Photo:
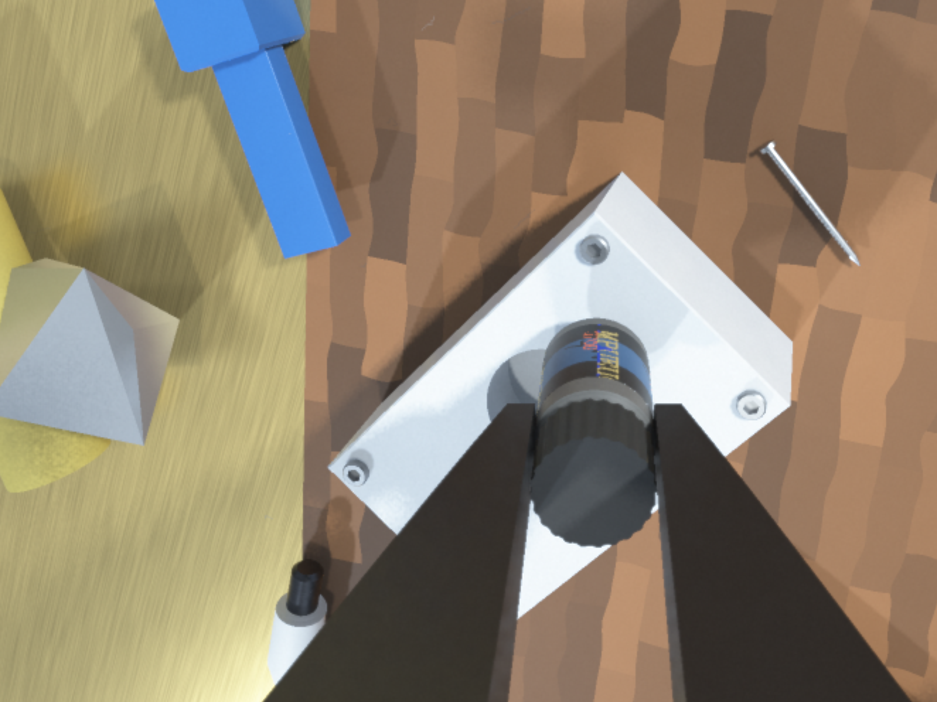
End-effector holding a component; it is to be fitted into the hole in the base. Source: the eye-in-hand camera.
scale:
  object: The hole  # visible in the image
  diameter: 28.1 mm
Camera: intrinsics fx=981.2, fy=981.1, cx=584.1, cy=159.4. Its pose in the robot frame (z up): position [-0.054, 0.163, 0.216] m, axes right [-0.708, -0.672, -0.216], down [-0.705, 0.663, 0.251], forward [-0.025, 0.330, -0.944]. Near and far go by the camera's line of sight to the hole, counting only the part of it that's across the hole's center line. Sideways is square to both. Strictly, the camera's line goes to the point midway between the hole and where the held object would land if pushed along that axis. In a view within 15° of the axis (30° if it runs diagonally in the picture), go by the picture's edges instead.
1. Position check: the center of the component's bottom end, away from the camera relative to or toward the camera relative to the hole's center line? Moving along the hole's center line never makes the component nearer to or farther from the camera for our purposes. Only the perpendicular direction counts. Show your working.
Leading end at (596, 362), hole at (548, 408)
Gap along the axis ≈ 4.7 mm
Pushed straight in, it lands at (600, 352)
Its miss has a component of 74.2 px toward the camera
Scale that way ≈ 4.14 px/mm
Offset = 74.2 / 4.14 = 17.9 mm
=> toward
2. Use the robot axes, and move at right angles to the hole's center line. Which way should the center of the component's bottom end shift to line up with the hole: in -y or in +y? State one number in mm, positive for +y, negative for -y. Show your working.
Move right ≈ -4.7 mm, along [-0.94, -0.34, 0.00]
Move away from the camera ≈ 17.9 mm, along [-0.34, 0.94, 0.00]
y: -4.7 × -0.34 + 17.9 × 0.94 = 18.4 mm
=> 18.4
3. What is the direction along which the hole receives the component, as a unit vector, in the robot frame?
[0.00, 0.00, -1.00]
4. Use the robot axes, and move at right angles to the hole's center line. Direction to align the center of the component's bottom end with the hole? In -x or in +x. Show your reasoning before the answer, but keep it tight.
Move right ≈ -4.7 mm, along [-0.94, -0.34, 0.00]
Move away from the camera ≈ 17.9 mm, along [-0.34, 0.94, 0.00]
x: -4.7 × -0.94 + 17.9 × -0.34 = -1.7 mm
=> -x
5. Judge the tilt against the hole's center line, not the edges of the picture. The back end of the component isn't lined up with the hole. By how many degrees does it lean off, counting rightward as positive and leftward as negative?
+11°
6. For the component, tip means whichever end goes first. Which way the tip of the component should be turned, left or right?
It should be turned to the right.
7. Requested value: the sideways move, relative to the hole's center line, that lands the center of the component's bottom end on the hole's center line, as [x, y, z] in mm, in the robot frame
[-1.8, 18.4, 0.0]
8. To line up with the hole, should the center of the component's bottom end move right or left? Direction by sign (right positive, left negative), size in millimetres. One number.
-4.7
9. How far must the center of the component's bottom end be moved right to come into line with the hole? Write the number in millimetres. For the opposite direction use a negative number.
-4.7
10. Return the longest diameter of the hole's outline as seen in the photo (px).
130 px
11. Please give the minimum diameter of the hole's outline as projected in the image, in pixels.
112 px
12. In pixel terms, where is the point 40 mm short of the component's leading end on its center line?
(593, 474)
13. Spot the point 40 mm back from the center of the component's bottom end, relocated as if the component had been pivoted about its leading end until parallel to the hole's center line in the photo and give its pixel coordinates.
(547, 468)
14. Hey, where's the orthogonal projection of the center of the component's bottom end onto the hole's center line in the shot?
(543, 419)
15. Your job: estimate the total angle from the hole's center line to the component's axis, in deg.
11 degrees
